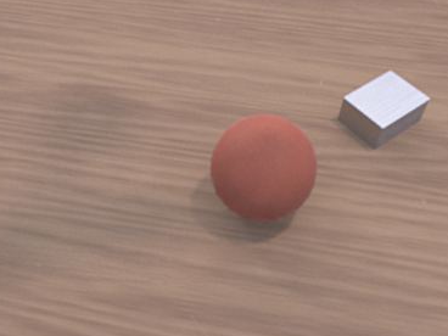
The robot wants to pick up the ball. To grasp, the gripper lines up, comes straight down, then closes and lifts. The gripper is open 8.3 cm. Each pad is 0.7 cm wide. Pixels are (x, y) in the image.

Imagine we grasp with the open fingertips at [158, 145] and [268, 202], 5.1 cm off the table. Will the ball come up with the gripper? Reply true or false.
false
